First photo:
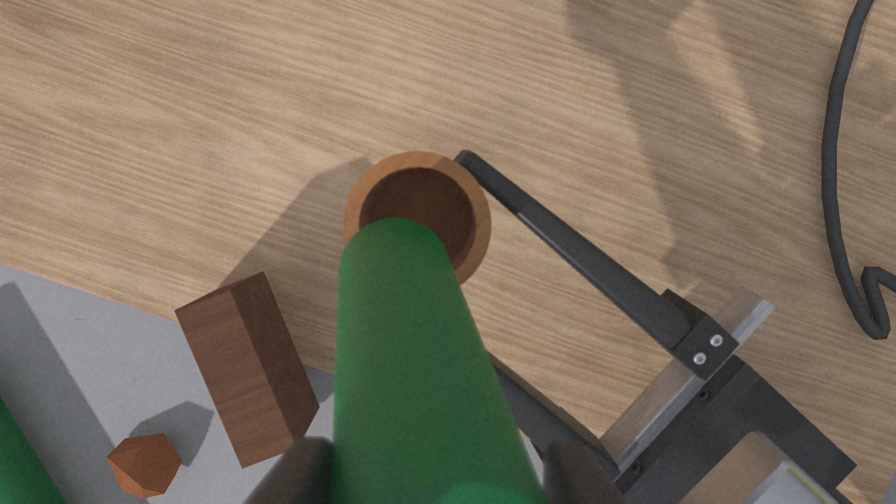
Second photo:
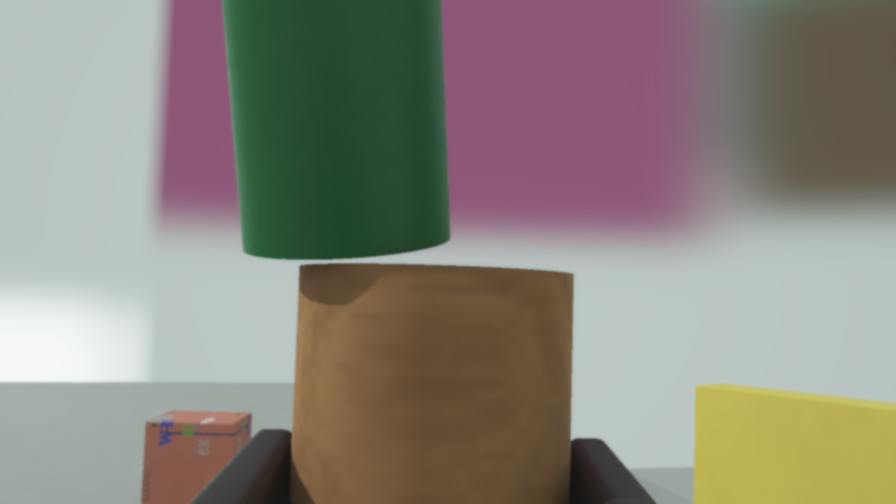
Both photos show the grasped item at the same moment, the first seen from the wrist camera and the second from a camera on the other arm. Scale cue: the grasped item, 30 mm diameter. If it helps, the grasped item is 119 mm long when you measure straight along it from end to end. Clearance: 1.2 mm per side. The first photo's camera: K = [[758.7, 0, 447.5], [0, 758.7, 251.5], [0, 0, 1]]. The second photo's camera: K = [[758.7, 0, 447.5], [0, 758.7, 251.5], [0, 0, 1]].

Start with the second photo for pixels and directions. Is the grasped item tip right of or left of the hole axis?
left
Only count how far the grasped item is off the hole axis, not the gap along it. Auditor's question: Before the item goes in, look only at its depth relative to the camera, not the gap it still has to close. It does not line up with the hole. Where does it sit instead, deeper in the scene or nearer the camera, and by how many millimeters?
Nearer the camera, 2.6 mm
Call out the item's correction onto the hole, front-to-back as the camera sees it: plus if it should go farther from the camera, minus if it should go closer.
+2.6 mm
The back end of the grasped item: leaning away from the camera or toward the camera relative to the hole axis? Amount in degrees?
toward, 13°
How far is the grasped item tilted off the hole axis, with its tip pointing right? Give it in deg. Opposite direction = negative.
+5
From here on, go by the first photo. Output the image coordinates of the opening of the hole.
(417, 225)
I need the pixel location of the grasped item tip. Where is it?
(394, 271)
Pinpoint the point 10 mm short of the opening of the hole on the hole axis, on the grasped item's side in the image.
(416, 228)
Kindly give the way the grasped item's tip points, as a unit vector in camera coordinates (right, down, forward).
[-0.12, -0.30, 0.95]
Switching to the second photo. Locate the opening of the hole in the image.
(437, 270)
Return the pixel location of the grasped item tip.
(348, 242)
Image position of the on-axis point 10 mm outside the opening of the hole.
(439, 204)
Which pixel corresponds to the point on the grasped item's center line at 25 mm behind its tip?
(337, 66)
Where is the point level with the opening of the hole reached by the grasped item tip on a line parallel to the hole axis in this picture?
(347, 267)
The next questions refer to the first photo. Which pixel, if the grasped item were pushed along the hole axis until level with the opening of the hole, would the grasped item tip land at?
(395, 269)
